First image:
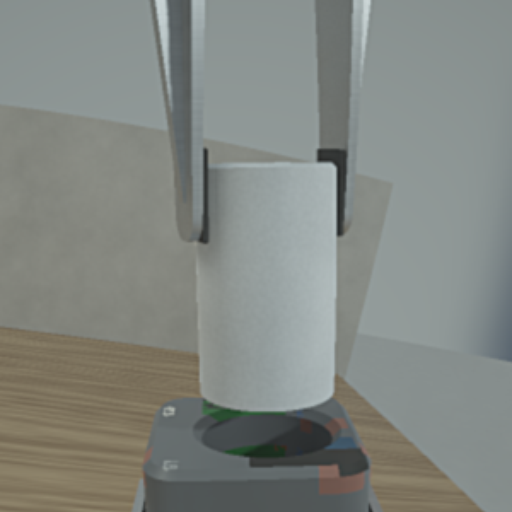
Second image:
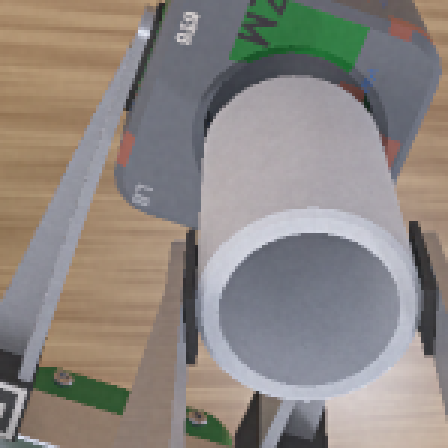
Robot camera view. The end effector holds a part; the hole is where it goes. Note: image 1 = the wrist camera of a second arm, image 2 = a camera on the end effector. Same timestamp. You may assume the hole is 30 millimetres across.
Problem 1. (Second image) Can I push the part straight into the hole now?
Yes. It's lined up and straight, so push it straight in.

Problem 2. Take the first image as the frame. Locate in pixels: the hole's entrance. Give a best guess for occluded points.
(267, 428)

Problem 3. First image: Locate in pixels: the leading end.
(267, 389)

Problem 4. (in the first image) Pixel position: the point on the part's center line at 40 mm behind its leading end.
(265, 208)

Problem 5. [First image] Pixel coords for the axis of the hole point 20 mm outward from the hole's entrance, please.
(266, 342)

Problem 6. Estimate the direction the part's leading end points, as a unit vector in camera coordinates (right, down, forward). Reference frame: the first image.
[0.02, 0.94, 0.33]

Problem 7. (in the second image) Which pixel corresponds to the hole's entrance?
(290, 137)

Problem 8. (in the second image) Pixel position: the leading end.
(293, 159)

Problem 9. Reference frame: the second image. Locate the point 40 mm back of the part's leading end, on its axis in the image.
(305, 276)

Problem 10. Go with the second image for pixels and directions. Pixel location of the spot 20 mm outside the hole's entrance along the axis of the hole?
(295, 186)

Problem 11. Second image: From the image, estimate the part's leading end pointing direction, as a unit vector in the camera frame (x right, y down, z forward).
[-0.02, -0.35, 0.94]

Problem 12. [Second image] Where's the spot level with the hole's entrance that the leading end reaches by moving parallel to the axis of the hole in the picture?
(290, 137)

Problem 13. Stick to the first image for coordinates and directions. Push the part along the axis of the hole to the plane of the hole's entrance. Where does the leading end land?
(267, 428)
